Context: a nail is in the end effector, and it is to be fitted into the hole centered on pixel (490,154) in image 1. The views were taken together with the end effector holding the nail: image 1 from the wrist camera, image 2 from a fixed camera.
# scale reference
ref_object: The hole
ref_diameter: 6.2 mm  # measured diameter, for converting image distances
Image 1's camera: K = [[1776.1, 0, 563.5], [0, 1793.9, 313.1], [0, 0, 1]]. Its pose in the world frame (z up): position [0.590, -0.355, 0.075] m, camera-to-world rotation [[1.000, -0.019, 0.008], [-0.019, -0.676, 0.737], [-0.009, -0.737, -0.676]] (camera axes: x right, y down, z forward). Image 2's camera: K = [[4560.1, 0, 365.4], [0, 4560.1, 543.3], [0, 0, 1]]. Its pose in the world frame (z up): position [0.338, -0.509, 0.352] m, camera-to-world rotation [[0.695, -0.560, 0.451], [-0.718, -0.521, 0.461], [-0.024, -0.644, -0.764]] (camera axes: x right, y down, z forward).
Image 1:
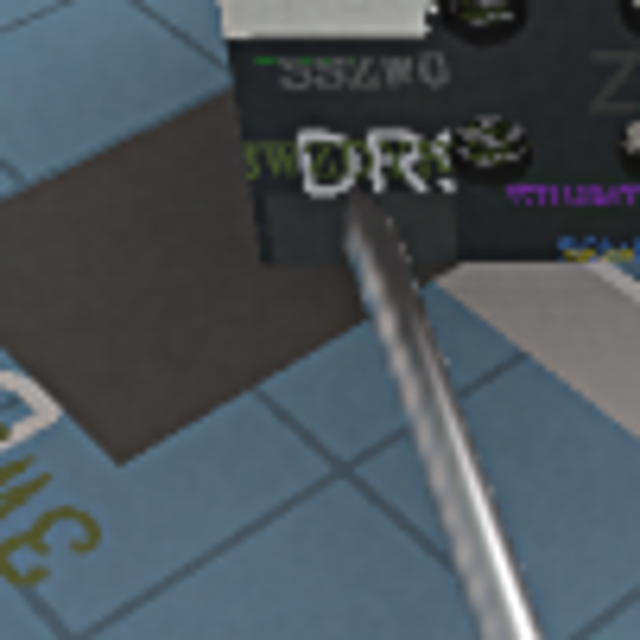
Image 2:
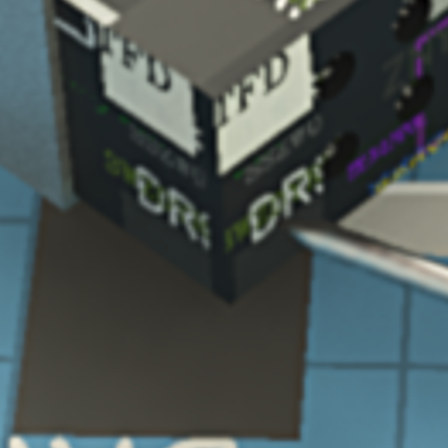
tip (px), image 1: (353, 186)
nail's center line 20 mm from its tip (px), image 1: (417, 372)
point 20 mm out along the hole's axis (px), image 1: (486, 348)
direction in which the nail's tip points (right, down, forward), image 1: [-0.29, -0.65, 0.70]
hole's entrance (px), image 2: (339, 155)
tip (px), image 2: (277, 220)
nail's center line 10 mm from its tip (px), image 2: (357, 250)
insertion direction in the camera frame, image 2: [-0.72, -0.52, 0.46]
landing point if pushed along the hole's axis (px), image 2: (275, 219)
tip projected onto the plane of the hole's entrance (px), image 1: (353, 184)
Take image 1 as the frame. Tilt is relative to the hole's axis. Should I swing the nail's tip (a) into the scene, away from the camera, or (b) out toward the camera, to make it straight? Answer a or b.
b
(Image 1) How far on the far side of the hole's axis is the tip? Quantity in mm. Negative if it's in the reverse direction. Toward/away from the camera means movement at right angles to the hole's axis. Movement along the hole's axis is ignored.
3.6
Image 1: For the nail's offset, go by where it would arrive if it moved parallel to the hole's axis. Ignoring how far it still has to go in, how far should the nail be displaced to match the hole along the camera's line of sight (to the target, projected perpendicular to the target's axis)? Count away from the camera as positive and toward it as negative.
-3.6 mm
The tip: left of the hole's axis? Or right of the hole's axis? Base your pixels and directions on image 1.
left
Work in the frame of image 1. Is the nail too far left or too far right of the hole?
left
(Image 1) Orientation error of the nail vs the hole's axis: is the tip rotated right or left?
left
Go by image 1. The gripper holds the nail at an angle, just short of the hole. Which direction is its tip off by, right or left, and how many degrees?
Left, 16 degrees
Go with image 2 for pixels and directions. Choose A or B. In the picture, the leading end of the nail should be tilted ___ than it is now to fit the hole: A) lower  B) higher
B
